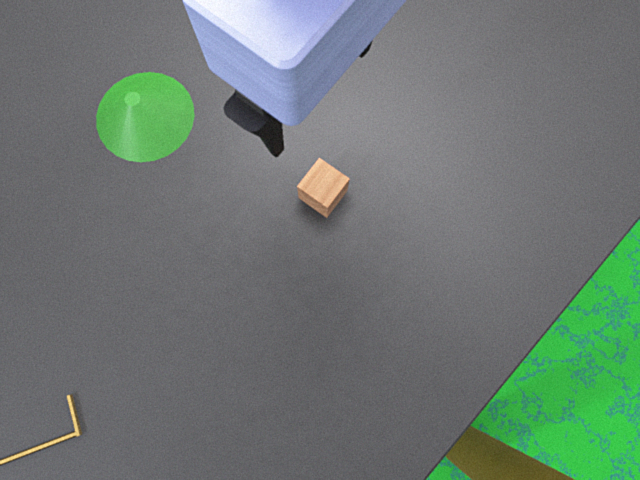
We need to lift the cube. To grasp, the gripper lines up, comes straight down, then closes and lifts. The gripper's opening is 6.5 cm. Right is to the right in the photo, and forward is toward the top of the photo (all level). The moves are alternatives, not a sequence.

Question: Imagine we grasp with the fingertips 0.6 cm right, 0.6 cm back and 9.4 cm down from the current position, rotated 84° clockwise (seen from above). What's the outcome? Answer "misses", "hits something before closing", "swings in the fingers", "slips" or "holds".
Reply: holds

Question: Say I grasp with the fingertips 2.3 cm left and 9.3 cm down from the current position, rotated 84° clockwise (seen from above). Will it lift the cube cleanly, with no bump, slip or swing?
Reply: No

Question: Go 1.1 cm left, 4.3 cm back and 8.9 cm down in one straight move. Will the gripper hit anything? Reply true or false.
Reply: true

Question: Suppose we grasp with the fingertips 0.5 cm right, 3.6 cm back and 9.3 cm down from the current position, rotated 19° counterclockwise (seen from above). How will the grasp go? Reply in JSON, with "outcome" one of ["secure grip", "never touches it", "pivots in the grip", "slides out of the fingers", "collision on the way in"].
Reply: {"outcome": "slides out of the fingers"}

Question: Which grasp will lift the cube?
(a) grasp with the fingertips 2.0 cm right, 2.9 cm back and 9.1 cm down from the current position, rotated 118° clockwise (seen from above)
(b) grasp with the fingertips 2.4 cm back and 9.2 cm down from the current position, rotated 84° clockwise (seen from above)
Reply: (b)

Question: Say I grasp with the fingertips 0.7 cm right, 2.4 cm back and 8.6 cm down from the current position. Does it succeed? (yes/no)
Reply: yes

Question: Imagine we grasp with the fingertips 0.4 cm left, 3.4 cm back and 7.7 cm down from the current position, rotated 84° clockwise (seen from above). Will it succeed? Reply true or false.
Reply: false

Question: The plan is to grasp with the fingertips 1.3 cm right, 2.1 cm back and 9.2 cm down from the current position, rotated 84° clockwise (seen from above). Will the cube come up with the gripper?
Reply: Yes

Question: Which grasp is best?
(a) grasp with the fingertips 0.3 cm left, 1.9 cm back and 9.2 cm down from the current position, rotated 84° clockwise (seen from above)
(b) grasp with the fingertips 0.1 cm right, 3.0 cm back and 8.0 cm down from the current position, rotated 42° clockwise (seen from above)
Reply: (a)

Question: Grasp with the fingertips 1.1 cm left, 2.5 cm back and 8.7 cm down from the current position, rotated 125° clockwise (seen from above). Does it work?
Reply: No.

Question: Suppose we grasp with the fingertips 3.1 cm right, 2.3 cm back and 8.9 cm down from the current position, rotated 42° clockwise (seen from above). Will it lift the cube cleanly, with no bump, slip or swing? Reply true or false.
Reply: false
